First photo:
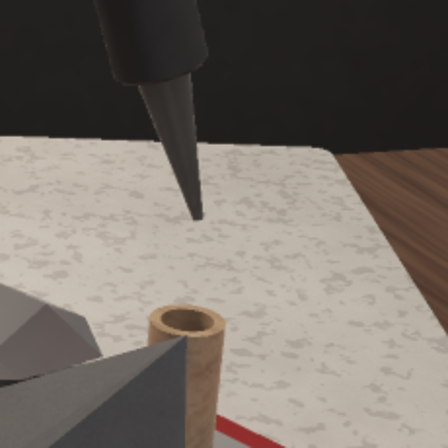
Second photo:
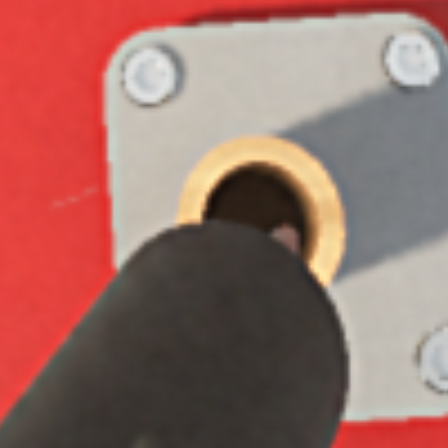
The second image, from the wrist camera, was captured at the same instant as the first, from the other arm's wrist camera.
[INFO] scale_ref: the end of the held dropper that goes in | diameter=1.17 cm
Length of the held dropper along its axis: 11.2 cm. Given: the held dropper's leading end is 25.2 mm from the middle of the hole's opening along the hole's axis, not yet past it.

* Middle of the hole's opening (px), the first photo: [187, 320]
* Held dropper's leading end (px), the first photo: [198, 218]
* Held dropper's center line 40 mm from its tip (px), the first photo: [155, 45]
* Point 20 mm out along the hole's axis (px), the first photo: [194, 237]
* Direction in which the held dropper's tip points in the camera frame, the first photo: [0.27, 0.89, 0.35]
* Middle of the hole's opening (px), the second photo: [260, 225]
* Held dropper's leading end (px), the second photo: [286, 240]
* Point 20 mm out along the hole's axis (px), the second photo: [265, 224]
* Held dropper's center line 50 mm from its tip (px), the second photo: [186, 420]
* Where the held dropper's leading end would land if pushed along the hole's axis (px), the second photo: [277, 240]
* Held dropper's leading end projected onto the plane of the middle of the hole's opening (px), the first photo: [188, 324]
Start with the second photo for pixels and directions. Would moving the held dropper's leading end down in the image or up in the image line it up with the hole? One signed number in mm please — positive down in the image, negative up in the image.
-1.4
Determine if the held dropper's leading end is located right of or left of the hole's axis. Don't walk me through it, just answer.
Right
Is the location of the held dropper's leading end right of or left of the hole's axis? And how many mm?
Right, 1.7 mm
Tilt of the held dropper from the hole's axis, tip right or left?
Right
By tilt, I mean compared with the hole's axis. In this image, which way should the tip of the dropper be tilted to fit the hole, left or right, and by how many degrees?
Left, 11 degrees
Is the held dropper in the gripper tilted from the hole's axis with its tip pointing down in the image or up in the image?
Up
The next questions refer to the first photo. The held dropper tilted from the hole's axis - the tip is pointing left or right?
Right
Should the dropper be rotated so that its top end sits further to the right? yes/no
yes
